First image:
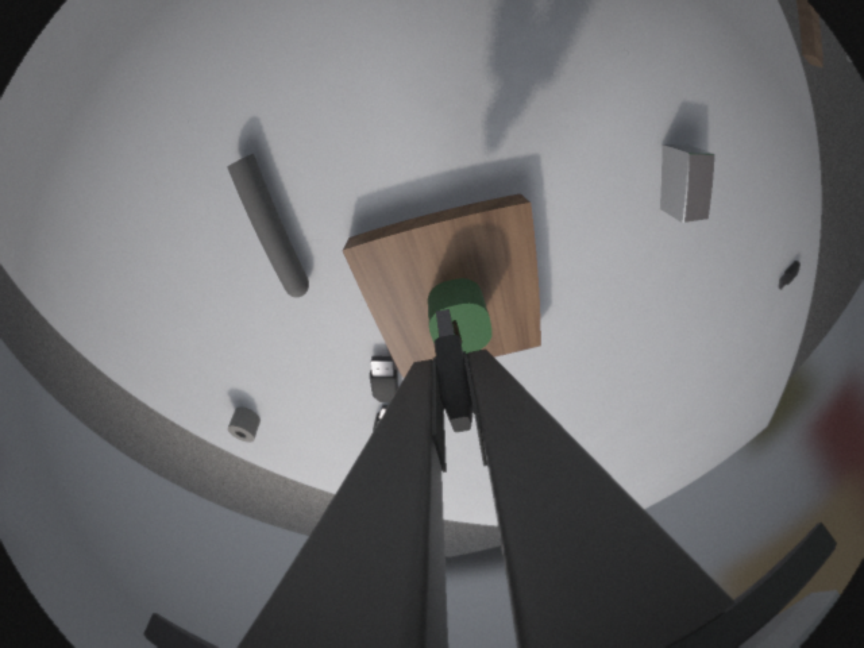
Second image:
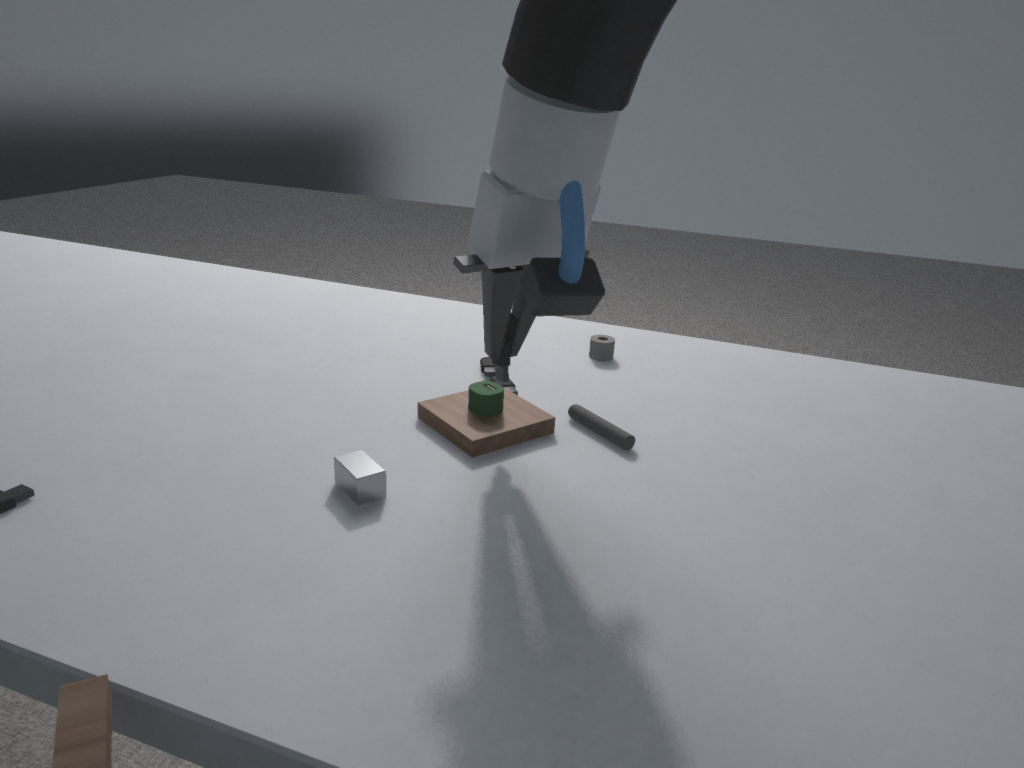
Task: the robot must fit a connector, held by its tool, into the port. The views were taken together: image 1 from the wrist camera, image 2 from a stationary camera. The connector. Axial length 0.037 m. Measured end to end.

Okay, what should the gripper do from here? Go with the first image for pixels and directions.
Tilt the connector's back end 10 degrees to the near side, pivoting on its tip. Turn it 4 degrees counterclockwise, as seen from its back end. Move the connector 2.4 mm right and 14.5 mm to the far side. Then guide it straight in.
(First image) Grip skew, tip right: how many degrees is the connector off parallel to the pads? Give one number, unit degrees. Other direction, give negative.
0
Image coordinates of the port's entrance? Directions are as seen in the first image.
[453, 333]
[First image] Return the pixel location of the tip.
[445, 321]
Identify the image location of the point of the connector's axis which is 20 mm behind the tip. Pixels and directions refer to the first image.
[453, 372]
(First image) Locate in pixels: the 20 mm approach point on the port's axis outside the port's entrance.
[458, 371]
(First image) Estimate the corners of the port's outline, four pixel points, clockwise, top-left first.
[443, 322], [456, 319], [462, 343], [450, 345]
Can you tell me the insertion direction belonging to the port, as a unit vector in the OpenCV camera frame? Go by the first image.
[-0.05, -0.62, 0.79]
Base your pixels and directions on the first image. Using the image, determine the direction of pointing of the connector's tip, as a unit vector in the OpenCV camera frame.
[-0.10, -0.73, 0.67]
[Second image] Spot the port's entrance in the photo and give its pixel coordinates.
[489, 386]
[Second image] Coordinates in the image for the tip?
[502, 380]
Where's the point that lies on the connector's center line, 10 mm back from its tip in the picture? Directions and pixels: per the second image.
[501, 367]
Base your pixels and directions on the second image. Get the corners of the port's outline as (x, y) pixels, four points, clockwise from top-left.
[482, 384], [487, 383], [497, 389], [491, 390]
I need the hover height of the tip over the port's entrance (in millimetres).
10.4
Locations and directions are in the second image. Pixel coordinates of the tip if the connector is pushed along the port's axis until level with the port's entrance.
[501, 393]
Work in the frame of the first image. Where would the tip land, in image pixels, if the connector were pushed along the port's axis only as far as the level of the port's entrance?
[443, 303]
